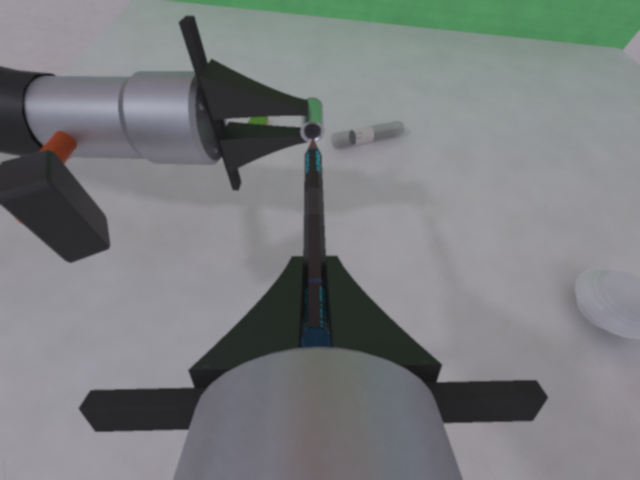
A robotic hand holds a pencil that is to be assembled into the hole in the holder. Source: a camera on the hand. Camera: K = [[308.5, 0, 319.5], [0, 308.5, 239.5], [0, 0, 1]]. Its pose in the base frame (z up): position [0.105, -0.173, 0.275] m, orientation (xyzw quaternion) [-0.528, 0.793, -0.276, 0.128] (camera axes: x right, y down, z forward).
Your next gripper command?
It's lined up and straight, so slide it straight in.
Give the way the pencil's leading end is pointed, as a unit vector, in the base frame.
[0.92, -0.39, -0.07]
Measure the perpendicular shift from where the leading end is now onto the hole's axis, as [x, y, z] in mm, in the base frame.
[0.1, 0.2, 0.2]
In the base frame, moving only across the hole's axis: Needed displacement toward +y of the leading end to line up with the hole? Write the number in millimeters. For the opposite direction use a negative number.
0
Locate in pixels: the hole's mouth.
(312, 132)
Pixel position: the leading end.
(312, 139)
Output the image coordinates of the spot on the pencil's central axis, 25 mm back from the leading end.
(313, 162)
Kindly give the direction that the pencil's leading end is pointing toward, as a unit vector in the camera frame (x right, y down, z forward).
[-0.02, -0.78, 0.63]
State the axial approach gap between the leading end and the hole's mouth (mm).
8
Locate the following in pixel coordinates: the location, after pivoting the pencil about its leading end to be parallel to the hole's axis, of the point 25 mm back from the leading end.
(313, 162)
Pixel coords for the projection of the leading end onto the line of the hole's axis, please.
(312, 138)
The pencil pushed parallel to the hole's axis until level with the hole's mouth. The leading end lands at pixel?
(312, 132)
